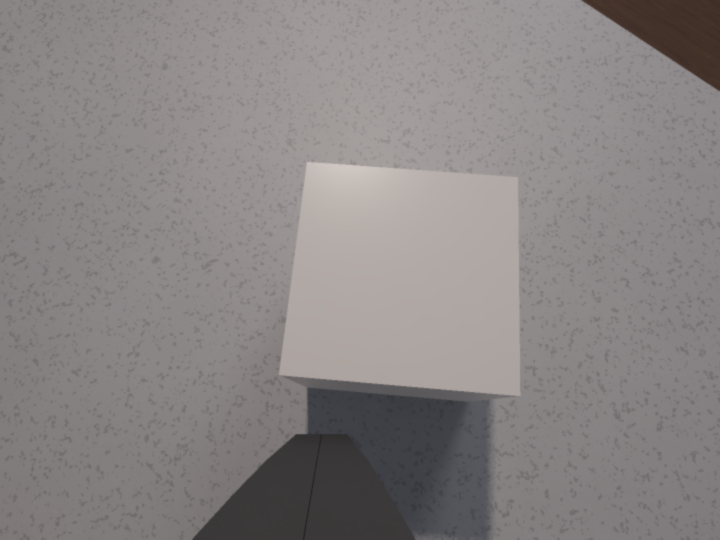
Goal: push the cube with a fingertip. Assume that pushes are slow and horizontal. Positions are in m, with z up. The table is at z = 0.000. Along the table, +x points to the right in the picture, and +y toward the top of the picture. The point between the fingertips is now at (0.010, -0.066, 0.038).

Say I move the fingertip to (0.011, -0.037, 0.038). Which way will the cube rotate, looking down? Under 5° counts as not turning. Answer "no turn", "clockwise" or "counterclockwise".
clockwise
